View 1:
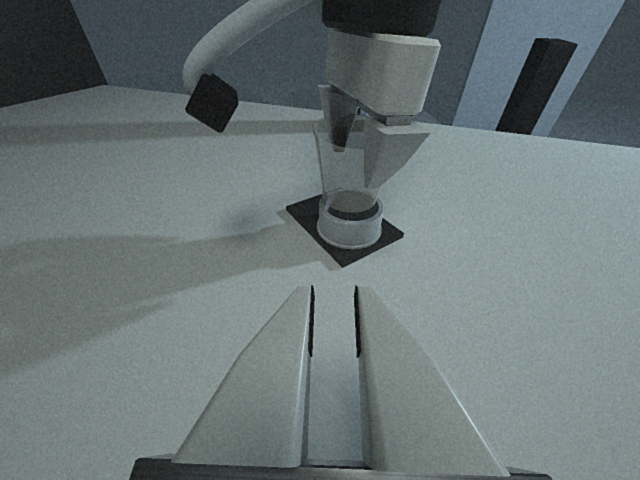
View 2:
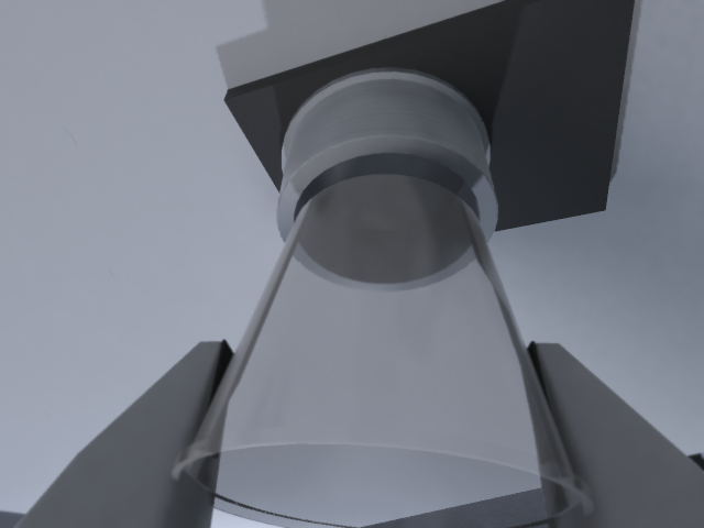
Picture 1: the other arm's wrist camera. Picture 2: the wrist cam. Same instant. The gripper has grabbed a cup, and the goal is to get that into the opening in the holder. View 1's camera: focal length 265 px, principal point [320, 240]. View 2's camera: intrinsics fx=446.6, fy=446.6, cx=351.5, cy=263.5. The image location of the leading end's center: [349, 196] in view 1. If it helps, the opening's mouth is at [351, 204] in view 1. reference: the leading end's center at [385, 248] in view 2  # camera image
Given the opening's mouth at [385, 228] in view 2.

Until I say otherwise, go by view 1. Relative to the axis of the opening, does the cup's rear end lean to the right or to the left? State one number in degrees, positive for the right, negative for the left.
+1
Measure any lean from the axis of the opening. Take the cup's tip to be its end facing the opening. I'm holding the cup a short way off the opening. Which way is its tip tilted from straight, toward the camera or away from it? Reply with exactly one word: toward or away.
away
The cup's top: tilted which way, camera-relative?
Toward the camera.
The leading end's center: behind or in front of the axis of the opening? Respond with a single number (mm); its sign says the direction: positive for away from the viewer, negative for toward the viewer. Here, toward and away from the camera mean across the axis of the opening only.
-2
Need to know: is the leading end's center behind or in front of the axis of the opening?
In front
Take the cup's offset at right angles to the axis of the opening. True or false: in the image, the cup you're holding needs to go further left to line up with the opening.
False
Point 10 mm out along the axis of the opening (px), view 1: [352, 195]
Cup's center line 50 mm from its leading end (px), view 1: [355, 145]
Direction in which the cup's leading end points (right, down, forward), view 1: [-0.03, 0.72, 0.70]
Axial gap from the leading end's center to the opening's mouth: 10 mm
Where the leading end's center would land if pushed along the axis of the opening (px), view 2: [385, 221]
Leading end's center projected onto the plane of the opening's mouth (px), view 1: [348, 205]
